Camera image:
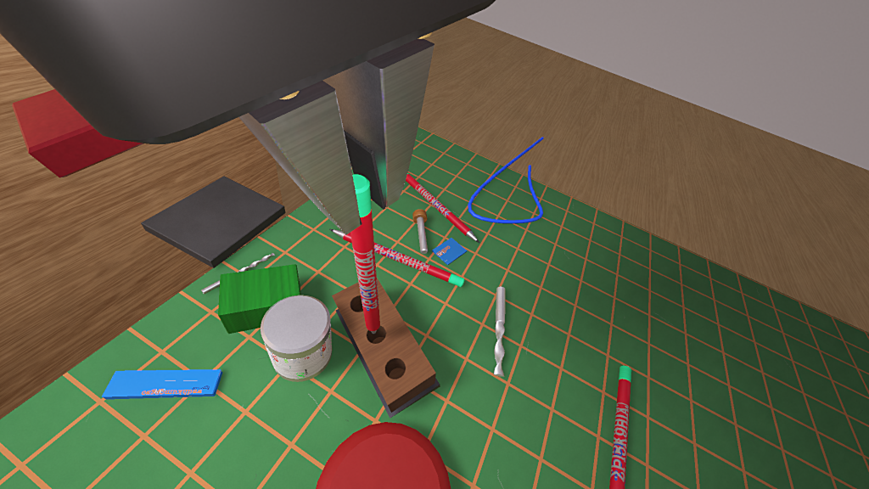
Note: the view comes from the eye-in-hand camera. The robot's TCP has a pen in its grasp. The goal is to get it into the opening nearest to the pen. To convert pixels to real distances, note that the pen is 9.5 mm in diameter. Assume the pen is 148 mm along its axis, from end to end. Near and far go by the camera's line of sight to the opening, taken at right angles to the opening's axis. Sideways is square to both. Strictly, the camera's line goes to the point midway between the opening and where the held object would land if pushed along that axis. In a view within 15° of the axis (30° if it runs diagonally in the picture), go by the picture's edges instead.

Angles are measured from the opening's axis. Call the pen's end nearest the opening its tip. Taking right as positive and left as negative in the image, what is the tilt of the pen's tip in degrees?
-4°
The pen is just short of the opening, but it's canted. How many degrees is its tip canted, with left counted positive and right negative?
+4°
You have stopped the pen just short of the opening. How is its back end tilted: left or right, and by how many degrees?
Right, 4°
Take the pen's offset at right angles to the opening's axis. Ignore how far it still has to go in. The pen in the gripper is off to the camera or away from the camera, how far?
To the camera, 3 mm.
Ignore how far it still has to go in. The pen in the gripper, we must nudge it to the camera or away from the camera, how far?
Away from the camera, 3 mm.
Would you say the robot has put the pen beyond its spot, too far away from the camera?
No
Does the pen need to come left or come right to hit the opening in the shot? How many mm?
Right, 1 mm
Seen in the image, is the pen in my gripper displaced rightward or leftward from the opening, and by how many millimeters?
Leftward, 1 mm
